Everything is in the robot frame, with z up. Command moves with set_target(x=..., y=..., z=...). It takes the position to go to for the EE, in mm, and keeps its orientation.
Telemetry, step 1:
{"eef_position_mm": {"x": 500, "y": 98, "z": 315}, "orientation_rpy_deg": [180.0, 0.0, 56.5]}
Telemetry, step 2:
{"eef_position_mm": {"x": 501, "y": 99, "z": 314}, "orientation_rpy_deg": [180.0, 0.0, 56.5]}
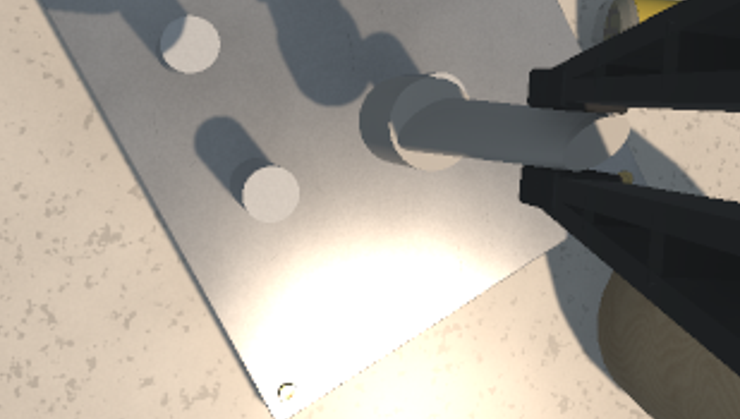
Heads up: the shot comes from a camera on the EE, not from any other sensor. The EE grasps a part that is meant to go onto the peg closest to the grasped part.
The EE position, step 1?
{"x": 500, "y": 98, "z": 315}
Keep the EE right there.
set_target(x=501, y=99, z=314)
